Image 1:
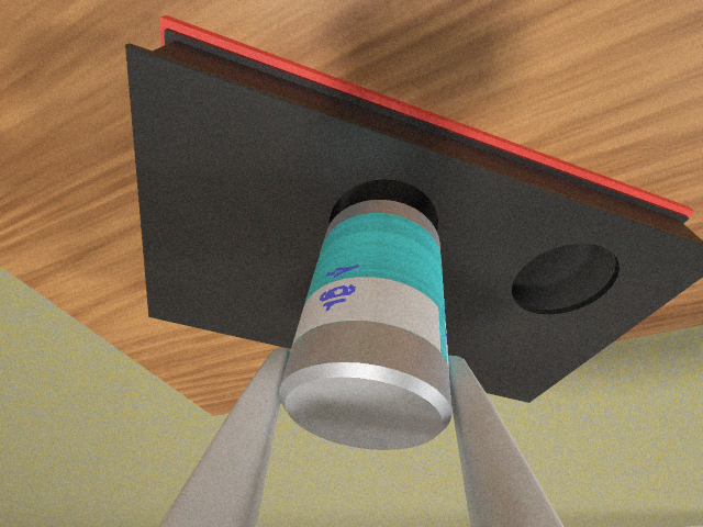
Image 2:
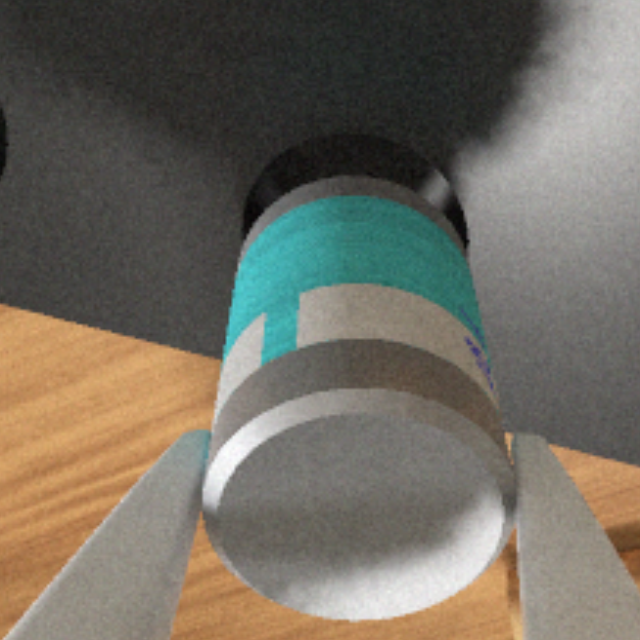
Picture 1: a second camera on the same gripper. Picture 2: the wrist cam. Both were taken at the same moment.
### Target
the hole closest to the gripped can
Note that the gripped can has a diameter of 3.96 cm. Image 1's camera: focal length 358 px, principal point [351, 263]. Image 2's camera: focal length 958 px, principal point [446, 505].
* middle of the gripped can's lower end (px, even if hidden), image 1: [381, 244]
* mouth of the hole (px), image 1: [382, 228]
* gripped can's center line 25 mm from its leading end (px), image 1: [375, 297]
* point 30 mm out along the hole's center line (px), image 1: [384, 284]
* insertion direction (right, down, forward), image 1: [0.05, -0.66, 0.75]
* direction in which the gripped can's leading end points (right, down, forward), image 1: [0.13, -0.68, 0.72]
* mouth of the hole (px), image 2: [355, 244]
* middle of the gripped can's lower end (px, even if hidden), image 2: [355, 282]
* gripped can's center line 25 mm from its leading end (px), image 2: [357, 362]
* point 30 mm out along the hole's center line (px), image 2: [342, 338]
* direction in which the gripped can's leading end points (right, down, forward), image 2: [-0.08, -0.67, 0.74]
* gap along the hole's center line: 11 mm
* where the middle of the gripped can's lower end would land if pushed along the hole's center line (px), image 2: [359, 249]
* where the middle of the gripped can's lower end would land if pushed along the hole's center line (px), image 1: [381, 226]

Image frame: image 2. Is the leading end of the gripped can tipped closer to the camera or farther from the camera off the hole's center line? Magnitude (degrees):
2.6° farther

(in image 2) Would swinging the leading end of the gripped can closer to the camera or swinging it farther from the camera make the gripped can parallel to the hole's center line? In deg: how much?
2.6° closer

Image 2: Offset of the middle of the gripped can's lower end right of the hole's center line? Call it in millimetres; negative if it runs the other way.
1

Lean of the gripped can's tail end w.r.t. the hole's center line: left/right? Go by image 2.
right

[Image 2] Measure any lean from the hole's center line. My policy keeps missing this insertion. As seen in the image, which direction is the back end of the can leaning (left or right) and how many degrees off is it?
Right, 4.7 degrees

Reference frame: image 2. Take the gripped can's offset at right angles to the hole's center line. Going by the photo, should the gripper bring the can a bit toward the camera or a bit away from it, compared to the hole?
A bit toward the camera, 1 mm.

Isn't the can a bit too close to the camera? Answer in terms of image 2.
No
